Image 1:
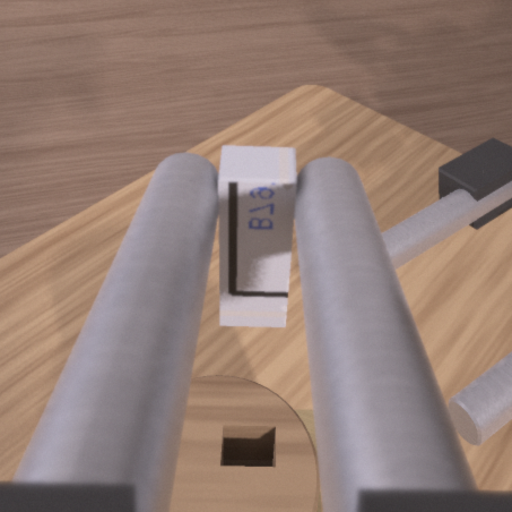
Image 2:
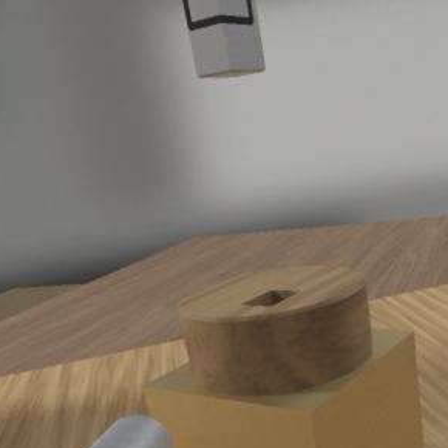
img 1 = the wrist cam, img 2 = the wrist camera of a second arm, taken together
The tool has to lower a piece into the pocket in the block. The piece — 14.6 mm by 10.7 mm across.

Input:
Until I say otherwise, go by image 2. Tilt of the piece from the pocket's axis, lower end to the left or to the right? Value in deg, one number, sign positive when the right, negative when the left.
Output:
0

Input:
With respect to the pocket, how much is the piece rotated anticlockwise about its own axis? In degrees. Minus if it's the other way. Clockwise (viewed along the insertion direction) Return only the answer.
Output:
0

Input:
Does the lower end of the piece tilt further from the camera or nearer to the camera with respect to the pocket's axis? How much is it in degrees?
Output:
0°
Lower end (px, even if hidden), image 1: (253, 308)
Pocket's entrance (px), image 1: (248, 445)
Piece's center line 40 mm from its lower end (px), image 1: (257, 173)
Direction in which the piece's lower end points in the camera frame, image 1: [-0.04, 0.83, 0.55]
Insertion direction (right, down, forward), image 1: [-0.04, 0.83, 0.55]
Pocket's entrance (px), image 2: (271, 297)
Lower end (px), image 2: (232, 75)
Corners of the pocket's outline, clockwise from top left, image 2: (239, 305), (271, 290), (301, 291), (270, 306)
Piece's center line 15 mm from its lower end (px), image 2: (220, 8)
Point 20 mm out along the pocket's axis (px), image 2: (259, 228)
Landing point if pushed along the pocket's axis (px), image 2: (271, 297)
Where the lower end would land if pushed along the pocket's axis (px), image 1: (248, 445)

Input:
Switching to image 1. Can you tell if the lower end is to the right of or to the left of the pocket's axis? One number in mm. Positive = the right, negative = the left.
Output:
0.0
